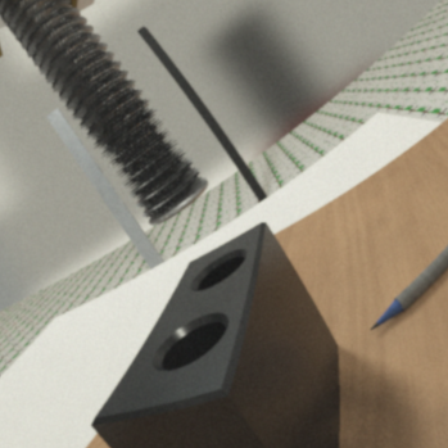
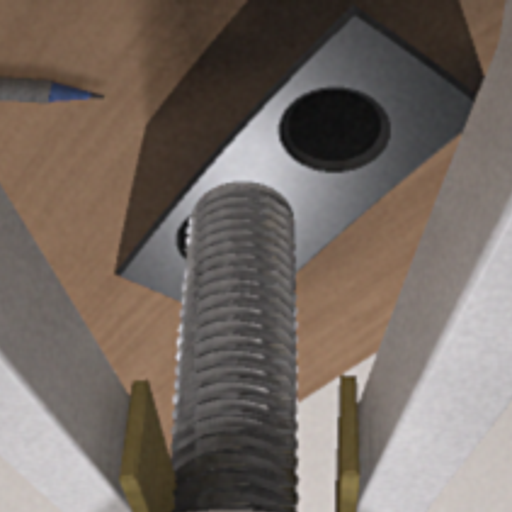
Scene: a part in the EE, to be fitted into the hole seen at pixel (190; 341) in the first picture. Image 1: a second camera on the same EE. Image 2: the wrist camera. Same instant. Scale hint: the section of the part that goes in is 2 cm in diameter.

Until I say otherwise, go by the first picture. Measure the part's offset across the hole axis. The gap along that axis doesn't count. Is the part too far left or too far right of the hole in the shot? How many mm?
Right, 18.3 mm
